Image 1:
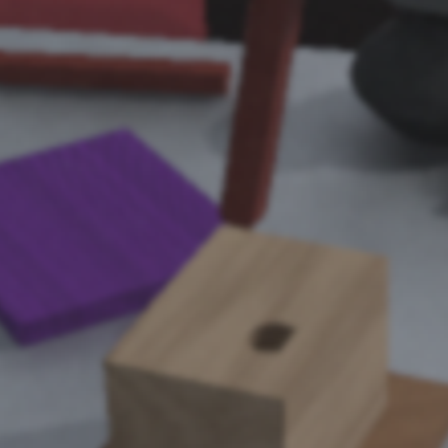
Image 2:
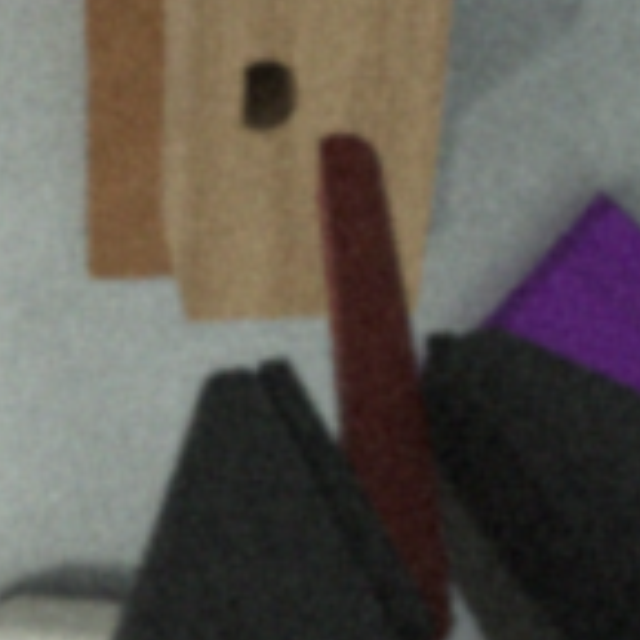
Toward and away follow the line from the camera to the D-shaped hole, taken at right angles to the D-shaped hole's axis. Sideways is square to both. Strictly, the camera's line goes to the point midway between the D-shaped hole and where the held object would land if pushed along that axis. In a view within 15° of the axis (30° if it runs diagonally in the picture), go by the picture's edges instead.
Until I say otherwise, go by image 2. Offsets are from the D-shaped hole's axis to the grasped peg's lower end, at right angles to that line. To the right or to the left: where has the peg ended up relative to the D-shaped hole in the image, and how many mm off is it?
To the right, 3.3 mm

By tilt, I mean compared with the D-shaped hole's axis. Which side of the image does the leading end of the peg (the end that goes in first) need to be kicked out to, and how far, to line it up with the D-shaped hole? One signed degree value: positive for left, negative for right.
10°
